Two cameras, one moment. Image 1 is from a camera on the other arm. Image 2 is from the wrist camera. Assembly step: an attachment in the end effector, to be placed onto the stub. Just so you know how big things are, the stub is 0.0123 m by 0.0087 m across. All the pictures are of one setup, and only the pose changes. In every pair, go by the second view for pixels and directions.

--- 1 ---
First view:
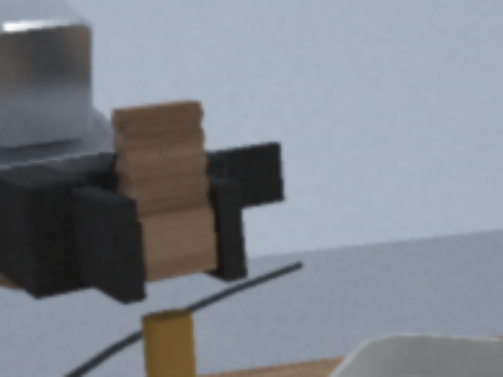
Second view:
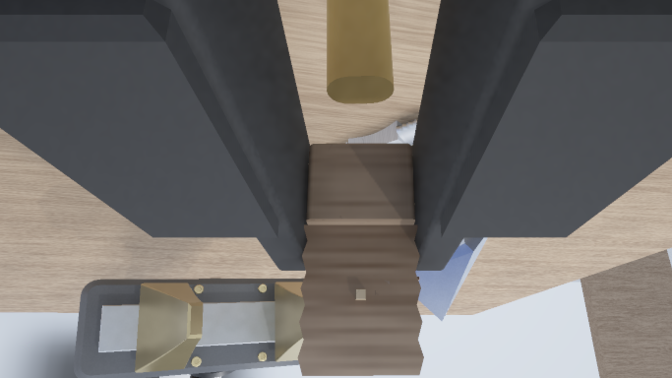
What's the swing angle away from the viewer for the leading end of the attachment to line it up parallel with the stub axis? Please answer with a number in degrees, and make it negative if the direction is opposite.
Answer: 2
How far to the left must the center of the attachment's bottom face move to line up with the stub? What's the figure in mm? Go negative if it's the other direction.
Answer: -0.3
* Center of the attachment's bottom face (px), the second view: (361, 159)
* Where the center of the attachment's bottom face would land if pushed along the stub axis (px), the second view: (359, 105)

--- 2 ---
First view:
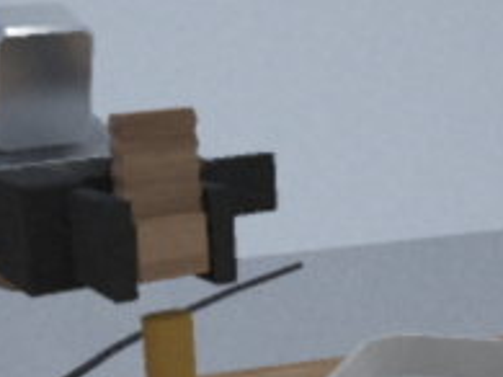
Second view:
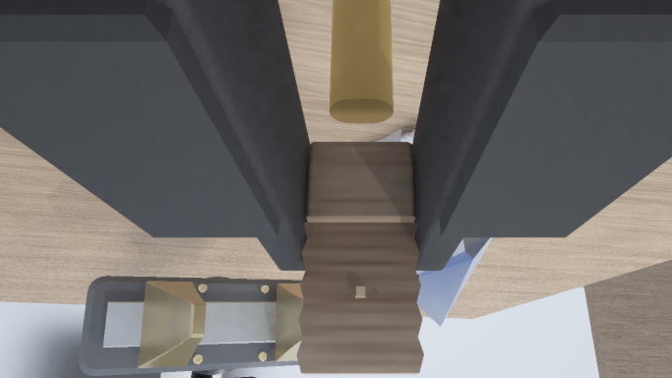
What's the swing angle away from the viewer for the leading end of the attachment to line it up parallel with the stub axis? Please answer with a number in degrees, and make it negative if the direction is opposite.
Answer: 0
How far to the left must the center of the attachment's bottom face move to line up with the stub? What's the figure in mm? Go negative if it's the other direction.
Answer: 0.0
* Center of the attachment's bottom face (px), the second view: (361, 159)
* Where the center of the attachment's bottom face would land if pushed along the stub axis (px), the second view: (361, 111)

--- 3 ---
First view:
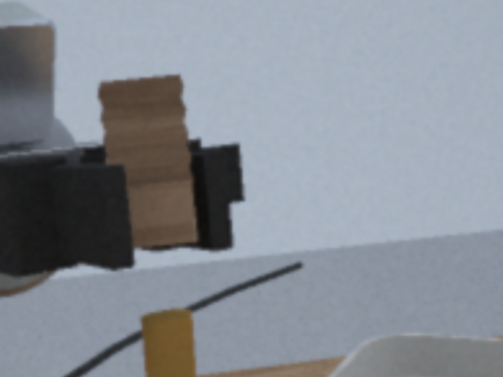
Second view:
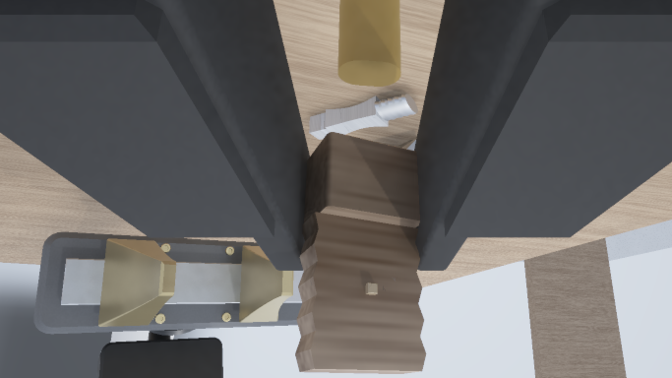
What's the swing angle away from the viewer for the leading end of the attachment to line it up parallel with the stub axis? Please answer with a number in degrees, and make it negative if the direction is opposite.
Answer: -6
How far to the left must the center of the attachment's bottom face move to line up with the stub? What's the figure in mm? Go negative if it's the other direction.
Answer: -1.7
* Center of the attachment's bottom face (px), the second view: (359, 158)
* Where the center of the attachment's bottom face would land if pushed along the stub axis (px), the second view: (360, 76)

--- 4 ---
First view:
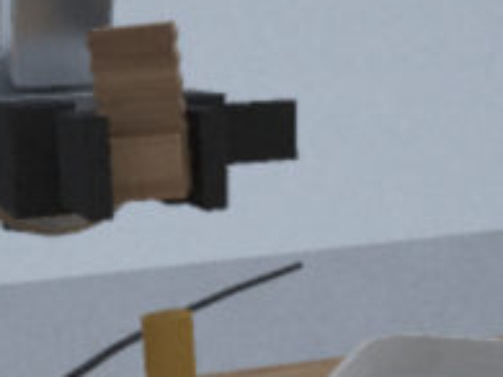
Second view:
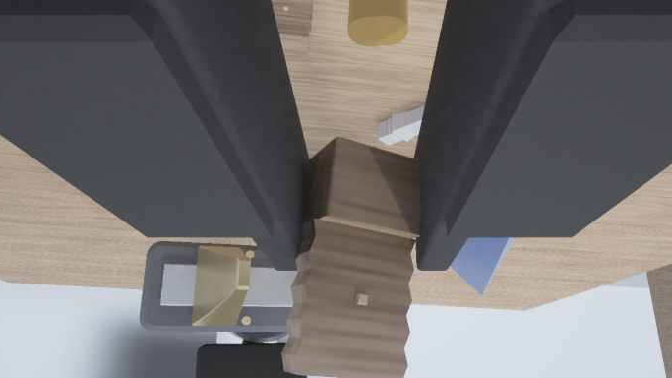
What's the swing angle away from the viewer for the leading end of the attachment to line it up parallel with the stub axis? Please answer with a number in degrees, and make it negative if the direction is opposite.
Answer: 4
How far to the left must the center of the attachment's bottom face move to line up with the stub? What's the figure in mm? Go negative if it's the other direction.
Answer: -1.6
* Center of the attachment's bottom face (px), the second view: (365, 160)
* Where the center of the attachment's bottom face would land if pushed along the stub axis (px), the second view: (369, 33)

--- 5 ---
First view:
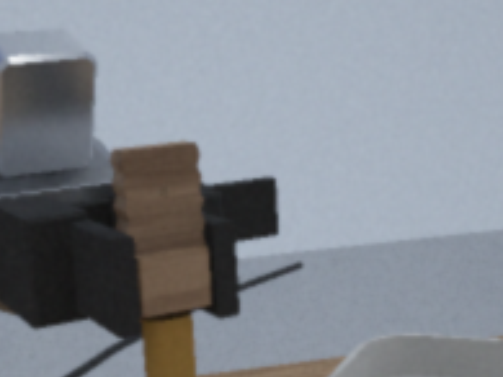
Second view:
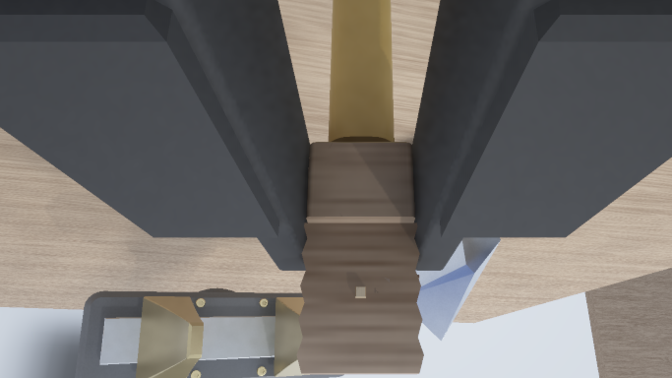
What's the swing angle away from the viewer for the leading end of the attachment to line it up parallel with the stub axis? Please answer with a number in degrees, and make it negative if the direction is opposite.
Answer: 0
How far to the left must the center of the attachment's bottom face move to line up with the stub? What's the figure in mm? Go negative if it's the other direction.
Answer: 0.0
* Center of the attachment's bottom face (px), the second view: (361, 159)
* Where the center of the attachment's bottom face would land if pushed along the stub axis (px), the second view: (361, 148)
